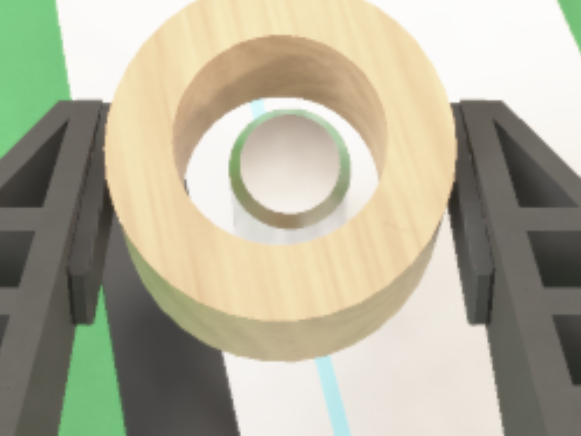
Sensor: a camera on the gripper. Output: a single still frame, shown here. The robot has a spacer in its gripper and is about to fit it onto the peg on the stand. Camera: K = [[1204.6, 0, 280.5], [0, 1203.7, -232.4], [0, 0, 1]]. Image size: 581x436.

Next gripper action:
Move the spacer 3 mm to the far side. Then slide it straight on.
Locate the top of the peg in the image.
[289, 162]
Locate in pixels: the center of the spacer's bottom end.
[281, 190]
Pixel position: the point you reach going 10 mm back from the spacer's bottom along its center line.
[280, 153]
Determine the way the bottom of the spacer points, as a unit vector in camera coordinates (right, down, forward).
[0.01, 0.63, 0.78]
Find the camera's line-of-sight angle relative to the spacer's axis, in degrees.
19
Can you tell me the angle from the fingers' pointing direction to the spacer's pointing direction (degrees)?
61
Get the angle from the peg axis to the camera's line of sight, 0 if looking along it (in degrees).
20
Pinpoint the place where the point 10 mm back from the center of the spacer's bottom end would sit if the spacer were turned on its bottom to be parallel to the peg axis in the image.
[281, 154]
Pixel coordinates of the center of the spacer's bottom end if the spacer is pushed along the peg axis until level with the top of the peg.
[281, 191]
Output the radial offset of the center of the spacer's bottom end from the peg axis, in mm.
3
